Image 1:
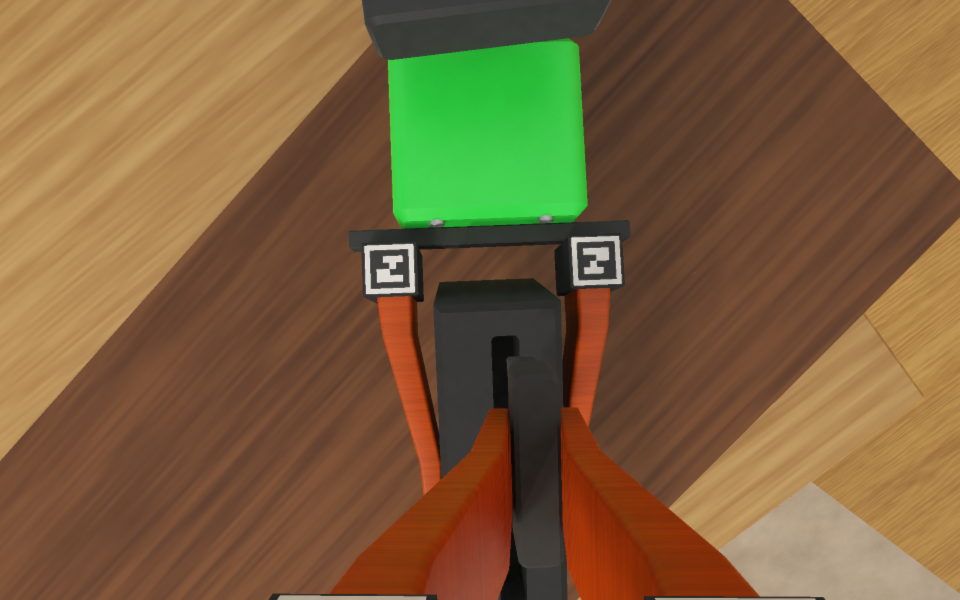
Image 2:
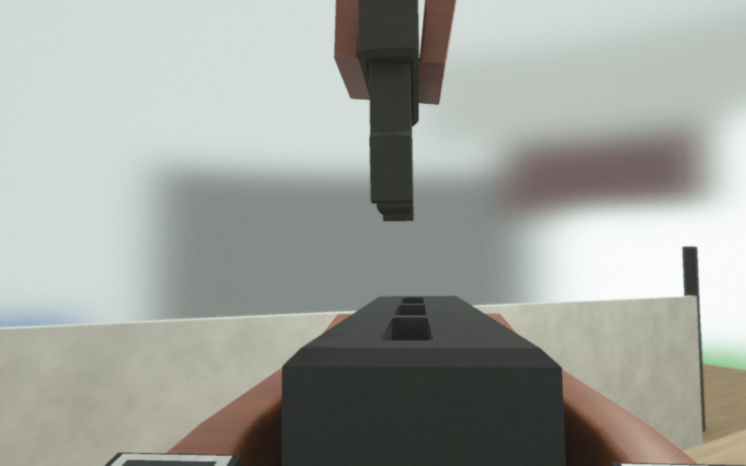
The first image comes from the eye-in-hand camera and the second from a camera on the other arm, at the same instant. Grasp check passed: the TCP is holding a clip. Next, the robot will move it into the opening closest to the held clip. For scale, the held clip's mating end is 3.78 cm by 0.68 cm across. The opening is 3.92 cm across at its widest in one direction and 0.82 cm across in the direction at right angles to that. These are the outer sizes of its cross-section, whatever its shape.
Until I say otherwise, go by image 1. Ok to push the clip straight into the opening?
Not yet. Shift the clip 0.23 cm left and 0.06 cm away from the camera. Then push it straight in.
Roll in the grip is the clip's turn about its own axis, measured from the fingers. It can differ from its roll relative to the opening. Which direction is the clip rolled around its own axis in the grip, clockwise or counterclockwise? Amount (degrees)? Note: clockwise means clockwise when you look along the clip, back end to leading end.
0 degrees
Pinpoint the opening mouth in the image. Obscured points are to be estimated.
x=507, y=401
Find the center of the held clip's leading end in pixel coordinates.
x=521, y=419
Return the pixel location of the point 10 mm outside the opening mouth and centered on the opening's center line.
x=509, y=411
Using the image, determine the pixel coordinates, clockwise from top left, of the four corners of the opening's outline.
x=490, y=336, x=519, y=335, x=523, y=464, x=495, y=465
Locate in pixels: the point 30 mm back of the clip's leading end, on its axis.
x=535, y=462
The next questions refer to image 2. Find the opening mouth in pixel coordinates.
x=408, y=326
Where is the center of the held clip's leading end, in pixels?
x=395, y=212
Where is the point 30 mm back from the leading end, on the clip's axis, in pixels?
x=393, y=62
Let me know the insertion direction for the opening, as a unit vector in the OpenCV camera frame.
[0.01, 1.00, -0.08]
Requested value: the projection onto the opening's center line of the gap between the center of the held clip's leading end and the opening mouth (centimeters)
2.20 cm
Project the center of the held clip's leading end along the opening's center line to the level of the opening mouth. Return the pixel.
x=397, y=327
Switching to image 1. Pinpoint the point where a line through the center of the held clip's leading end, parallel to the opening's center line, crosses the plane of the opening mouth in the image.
x=514, y=397
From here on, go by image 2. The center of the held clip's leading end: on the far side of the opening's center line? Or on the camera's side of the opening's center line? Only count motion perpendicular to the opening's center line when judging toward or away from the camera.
Camera's side
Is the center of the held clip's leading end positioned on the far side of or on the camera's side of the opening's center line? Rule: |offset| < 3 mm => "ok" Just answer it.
ok
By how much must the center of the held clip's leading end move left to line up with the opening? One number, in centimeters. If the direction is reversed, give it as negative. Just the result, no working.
-0.21
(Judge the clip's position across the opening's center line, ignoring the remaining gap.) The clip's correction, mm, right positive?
2.1 mm
